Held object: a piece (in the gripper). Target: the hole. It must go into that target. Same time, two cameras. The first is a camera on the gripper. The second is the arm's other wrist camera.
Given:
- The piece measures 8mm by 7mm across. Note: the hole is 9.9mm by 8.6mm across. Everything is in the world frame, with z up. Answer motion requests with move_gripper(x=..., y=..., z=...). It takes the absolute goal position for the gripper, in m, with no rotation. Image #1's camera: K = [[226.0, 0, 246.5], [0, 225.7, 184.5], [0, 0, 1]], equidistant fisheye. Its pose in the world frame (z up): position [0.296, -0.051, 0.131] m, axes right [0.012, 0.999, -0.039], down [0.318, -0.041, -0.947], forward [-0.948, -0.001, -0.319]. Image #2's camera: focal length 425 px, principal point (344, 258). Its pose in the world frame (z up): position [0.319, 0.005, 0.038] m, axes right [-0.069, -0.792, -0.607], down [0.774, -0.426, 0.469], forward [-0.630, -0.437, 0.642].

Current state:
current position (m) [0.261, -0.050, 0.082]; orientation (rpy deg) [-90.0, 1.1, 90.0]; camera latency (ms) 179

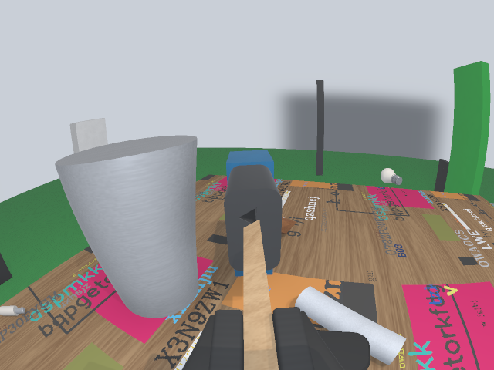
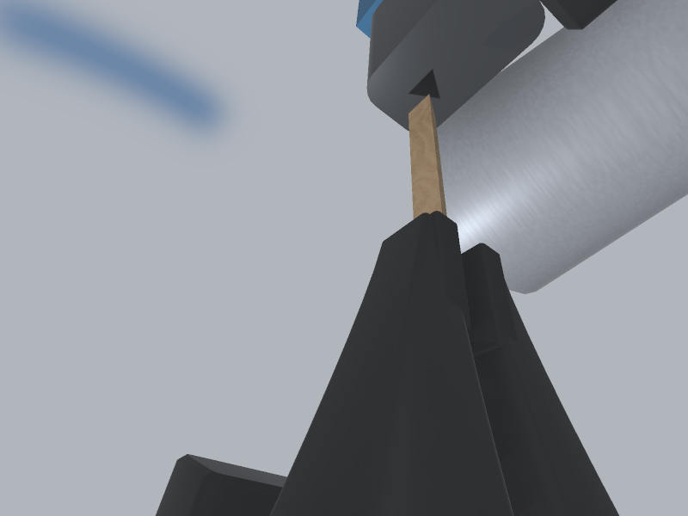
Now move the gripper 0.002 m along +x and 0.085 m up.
move_gripper(x=0.263, y=-0.050, z=0.167)
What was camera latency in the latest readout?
179 ms
